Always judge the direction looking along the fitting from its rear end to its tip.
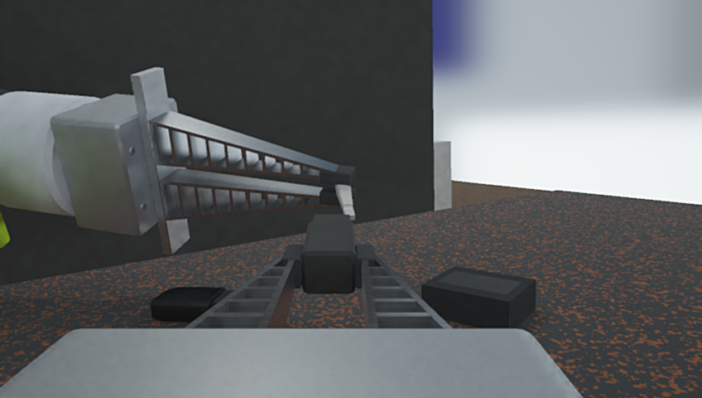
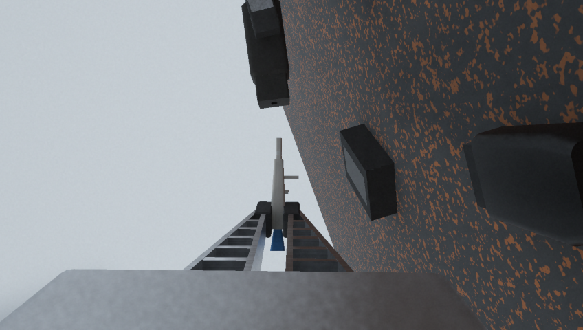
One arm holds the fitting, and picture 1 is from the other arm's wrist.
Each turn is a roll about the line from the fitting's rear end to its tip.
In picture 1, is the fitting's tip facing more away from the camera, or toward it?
Toward
